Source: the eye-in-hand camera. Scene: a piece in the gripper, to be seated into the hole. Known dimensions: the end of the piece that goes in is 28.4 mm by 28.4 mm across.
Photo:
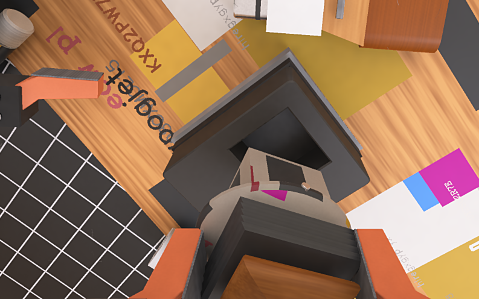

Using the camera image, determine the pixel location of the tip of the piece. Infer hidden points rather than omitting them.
(269, 188)

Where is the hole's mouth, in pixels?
(280, 156)

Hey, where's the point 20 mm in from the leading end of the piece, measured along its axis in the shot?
(274, 225)

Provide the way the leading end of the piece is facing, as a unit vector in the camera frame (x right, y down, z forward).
[-0.11, -0.44, 0.89]

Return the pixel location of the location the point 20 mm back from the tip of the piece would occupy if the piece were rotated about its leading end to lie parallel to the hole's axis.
(268, 222)

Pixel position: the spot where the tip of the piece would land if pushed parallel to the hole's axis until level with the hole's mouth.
(269, 165)

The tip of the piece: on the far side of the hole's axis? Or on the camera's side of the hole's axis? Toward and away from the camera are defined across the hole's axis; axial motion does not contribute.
far side

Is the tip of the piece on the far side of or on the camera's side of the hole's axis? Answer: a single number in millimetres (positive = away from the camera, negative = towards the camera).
4.2

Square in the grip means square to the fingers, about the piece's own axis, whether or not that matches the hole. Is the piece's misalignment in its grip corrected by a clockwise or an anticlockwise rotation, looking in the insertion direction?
Anticlockwise

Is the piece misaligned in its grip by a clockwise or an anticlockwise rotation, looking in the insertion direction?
Clockwise

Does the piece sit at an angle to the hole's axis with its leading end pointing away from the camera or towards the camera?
towards

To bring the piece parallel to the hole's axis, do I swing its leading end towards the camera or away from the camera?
away

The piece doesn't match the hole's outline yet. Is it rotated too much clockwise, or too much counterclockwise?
It's rotated too much counterclockwise.

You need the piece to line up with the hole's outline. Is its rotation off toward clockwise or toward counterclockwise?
It's off toward counterclockwise.

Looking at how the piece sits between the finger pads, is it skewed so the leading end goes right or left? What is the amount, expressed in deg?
6° left
